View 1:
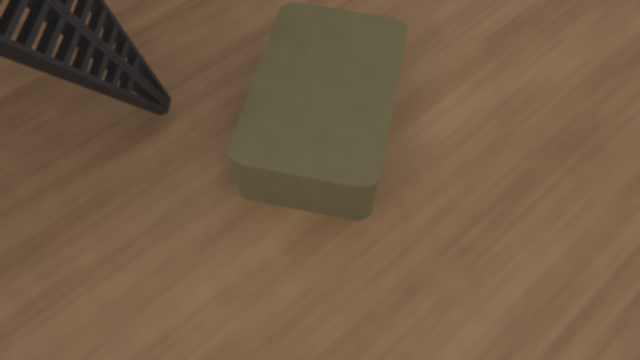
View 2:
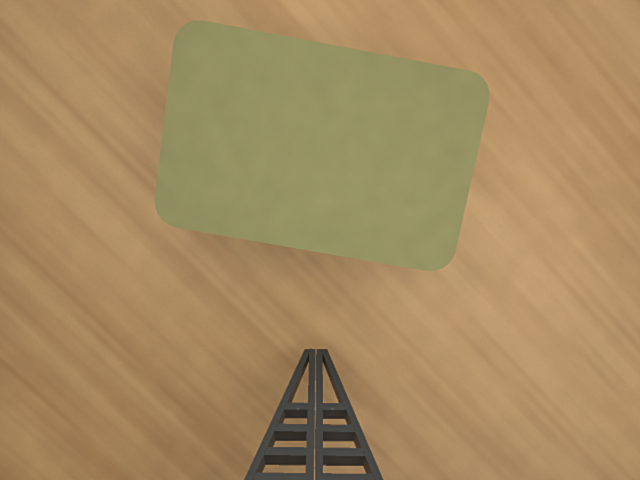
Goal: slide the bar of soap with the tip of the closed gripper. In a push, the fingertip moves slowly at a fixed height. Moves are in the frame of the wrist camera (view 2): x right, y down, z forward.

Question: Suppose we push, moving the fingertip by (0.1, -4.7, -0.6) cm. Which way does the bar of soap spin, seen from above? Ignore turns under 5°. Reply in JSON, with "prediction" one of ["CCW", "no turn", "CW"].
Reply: {"prediction": "no turn"}

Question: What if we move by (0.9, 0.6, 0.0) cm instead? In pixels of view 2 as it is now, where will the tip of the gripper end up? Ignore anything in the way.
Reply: (342, 372)

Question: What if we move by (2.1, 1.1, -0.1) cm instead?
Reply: (384, 387)
